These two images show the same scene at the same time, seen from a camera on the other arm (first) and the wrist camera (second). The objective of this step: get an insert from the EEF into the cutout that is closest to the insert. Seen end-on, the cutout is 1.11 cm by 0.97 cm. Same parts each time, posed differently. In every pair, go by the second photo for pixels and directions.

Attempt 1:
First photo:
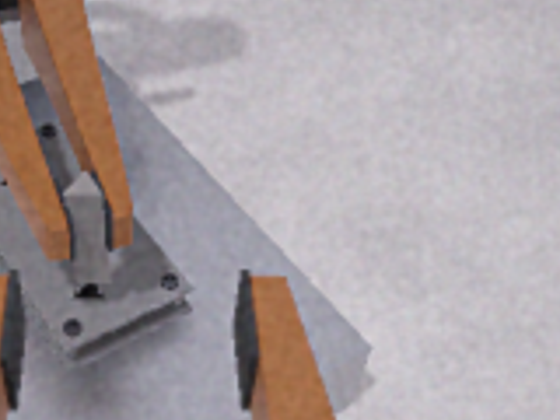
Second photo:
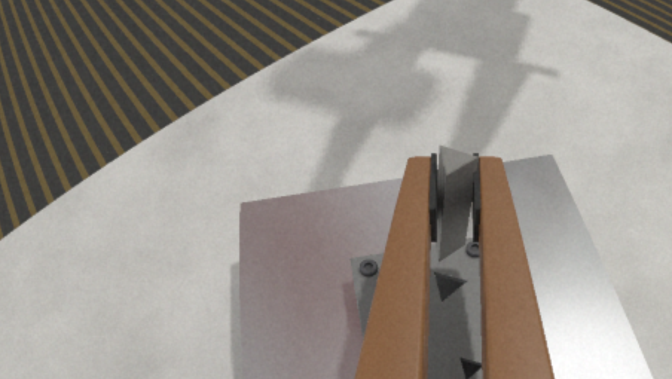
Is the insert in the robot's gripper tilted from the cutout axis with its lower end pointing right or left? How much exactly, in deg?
Left, 2°

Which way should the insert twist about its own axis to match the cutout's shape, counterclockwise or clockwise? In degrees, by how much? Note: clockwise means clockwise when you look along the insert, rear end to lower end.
Counterclockwise, 4°

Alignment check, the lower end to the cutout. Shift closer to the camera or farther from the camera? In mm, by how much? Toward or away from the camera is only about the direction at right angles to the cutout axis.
Closer, 5.4 mm

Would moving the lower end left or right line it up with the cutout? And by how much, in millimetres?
Right, 1.2 mm

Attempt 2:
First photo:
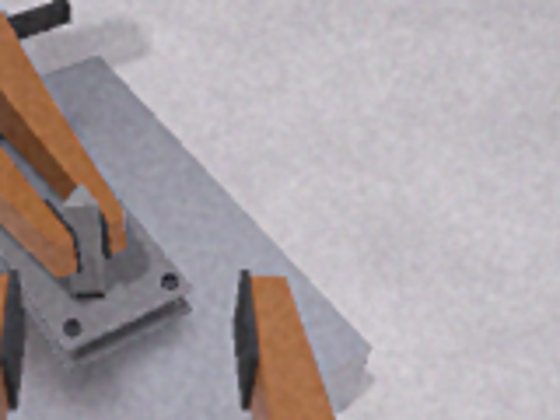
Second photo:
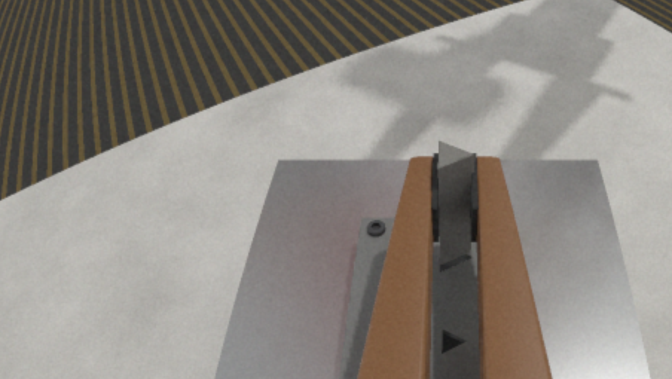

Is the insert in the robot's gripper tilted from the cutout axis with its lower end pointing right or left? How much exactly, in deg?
0°

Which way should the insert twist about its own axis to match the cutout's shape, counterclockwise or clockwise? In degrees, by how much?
0°

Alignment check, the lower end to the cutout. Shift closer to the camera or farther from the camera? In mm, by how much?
0.0 mm

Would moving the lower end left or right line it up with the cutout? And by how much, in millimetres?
0.0 mm

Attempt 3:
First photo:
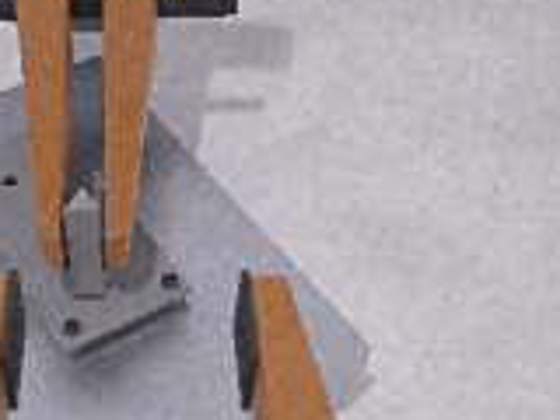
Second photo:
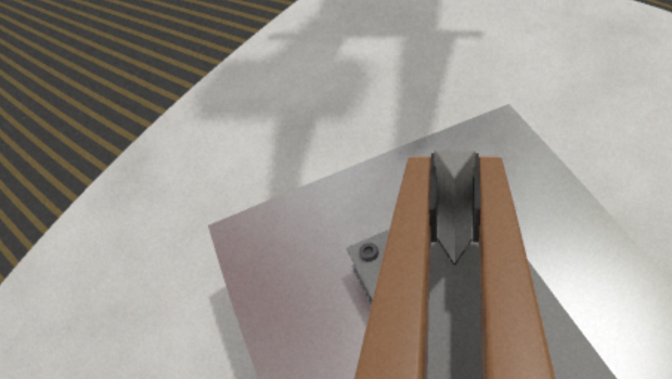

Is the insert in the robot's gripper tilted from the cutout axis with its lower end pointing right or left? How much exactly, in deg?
0°

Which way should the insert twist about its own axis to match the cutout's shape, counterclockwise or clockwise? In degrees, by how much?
0°

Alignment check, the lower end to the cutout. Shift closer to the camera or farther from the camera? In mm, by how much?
Farther, 0.1 mm

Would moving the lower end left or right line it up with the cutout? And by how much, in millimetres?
Left, 0.1 mm
